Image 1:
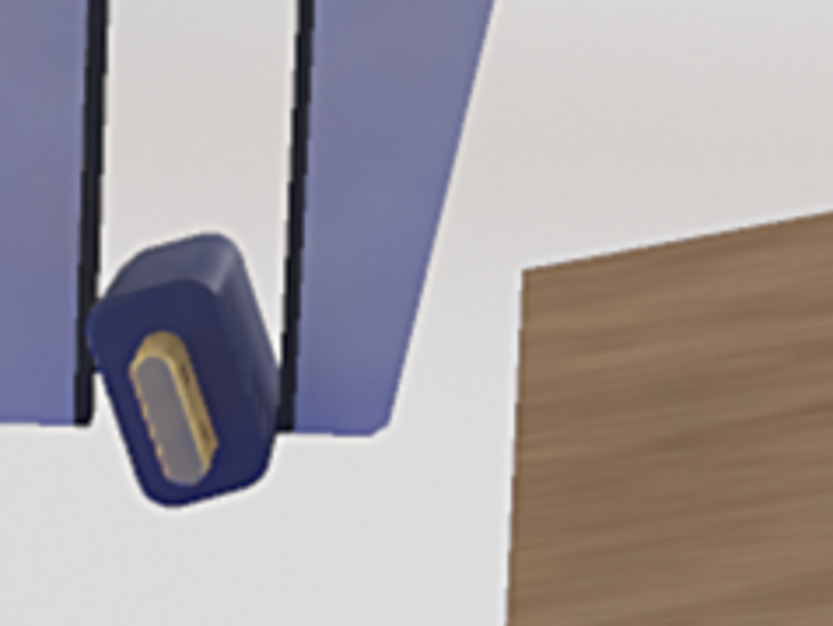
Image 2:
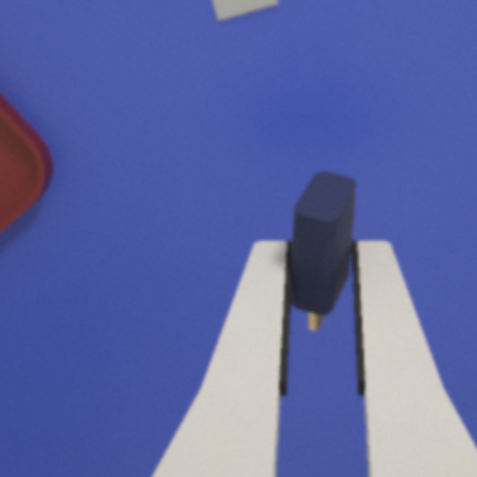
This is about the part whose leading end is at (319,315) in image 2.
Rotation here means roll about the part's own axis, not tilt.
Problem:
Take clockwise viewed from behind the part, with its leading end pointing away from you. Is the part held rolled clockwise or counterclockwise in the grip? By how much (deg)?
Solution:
clockwise, 20°
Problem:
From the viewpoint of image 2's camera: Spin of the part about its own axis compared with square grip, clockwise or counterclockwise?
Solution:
clockwise
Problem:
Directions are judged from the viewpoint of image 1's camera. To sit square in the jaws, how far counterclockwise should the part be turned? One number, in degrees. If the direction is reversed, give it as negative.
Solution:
-20
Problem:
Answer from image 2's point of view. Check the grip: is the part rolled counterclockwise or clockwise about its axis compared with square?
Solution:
clockwise
